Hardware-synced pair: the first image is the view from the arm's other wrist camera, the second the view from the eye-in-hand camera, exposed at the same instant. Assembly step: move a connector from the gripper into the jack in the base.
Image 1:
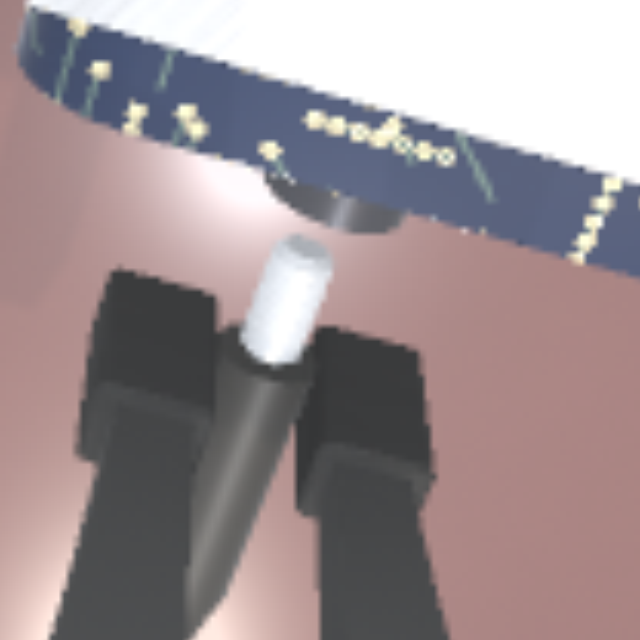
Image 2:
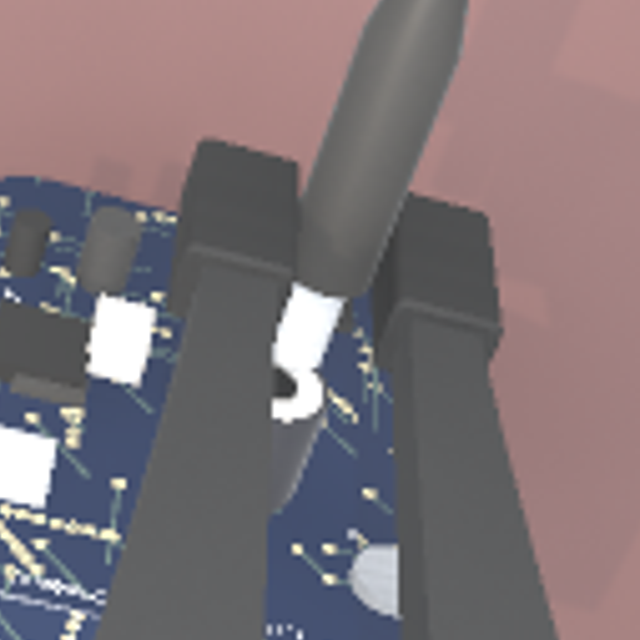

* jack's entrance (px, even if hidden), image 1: (334, 192)
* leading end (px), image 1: (307, 247)
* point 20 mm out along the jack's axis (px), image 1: (261, 381)
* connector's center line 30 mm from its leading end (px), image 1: (204, 518)
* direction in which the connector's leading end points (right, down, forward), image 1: [0.31, -0.82, -0.47]
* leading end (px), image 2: (291, 358)
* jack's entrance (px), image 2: (269, 382)
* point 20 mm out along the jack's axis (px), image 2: (330, 221)
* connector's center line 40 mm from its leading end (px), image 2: (425, 8)
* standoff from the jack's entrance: 4.8 mm
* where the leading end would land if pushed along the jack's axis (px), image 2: (277, 395)
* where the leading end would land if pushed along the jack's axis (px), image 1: (325, 200)
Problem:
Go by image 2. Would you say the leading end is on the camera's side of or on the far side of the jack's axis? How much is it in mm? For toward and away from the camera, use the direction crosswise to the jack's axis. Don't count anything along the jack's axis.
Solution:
camera's side, 1.6 mm
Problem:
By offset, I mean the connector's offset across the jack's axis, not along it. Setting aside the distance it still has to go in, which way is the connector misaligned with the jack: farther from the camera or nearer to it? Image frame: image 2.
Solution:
Nearer
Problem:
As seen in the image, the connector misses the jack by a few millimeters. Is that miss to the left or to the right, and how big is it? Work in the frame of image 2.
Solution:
To the right, 1.2 mm
